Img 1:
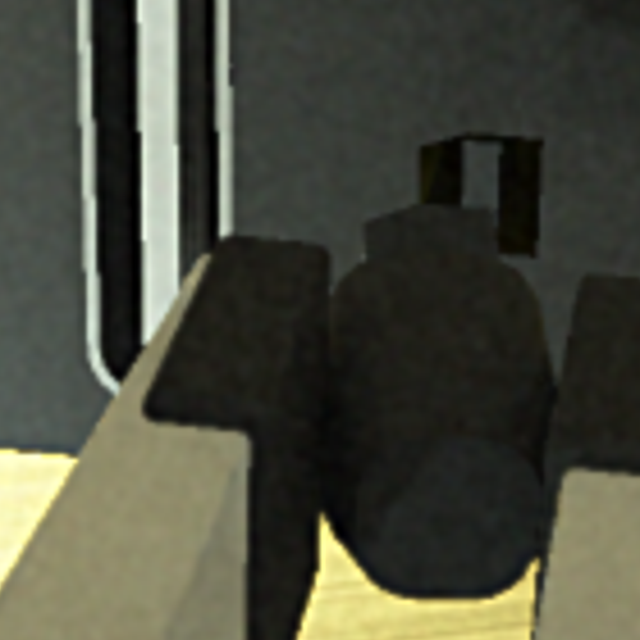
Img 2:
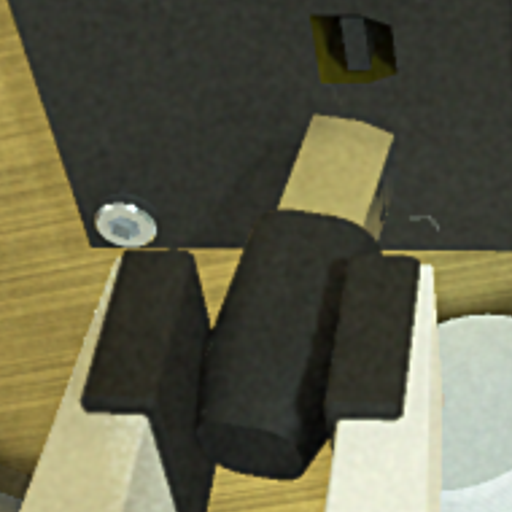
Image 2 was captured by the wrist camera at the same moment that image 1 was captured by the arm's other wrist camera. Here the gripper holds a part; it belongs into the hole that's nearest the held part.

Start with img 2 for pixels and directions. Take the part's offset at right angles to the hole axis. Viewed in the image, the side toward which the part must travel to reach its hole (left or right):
Left
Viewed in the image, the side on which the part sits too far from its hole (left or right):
Right
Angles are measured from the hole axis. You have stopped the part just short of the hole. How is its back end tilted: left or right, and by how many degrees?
Left, 8°
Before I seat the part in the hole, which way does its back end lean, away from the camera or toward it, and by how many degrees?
Away from the camera, by 10 degrees.
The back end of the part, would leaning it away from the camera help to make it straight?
No
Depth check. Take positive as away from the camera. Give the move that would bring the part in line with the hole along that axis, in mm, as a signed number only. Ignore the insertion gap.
-0.8
